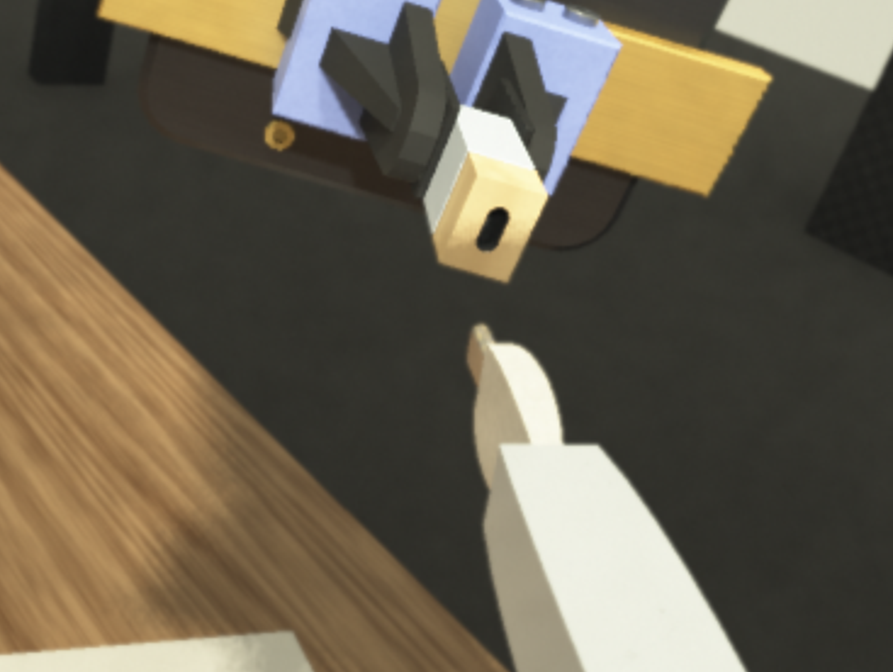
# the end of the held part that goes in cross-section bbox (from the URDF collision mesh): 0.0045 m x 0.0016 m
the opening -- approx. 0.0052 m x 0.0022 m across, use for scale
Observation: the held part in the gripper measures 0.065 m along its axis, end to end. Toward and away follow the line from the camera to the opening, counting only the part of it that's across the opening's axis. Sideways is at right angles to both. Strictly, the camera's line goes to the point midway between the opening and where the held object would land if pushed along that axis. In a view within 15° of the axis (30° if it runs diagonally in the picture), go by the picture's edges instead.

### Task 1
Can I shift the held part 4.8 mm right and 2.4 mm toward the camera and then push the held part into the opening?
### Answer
Not yet. Swing the held part's rear end 4 degrees left and 4 degrees toward the camera, pivoting on its tip. Twist it 14 degrees clockwise, as seen from its rear end. Then make that move, and guide it straight in.
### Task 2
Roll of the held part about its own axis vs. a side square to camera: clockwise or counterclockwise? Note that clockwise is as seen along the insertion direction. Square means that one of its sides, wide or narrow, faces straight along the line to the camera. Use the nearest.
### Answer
Clockwise
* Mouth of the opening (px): (492, 229)
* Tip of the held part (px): (477, 344)
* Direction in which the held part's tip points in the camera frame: [0.00, -0.49, 0.87]
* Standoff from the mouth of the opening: 17.5 mm
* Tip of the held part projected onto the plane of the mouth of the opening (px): (454, 262)
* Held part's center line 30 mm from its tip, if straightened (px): (536, 555)
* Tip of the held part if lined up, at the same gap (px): (521, 309)
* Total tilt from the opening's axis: 6 degrees
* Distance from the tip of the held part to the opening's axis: 5.3 mm
